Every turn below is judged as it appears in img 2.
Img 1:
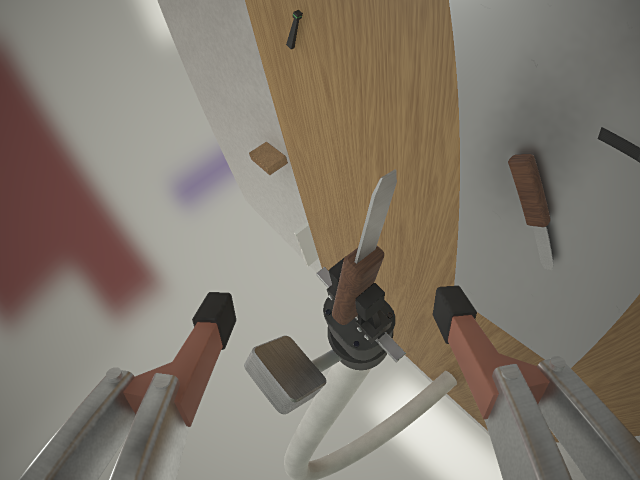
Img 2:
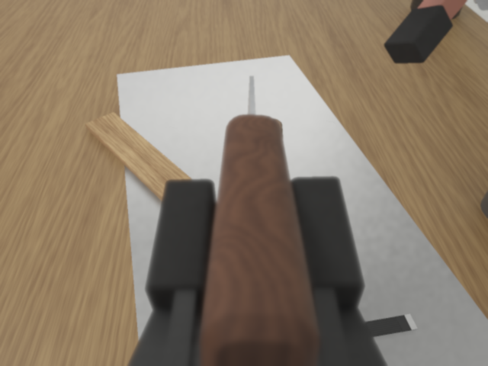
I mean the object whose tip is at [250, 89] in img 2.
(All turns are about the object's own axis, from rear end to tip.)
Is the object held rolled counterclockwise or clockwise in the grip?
Clockwise
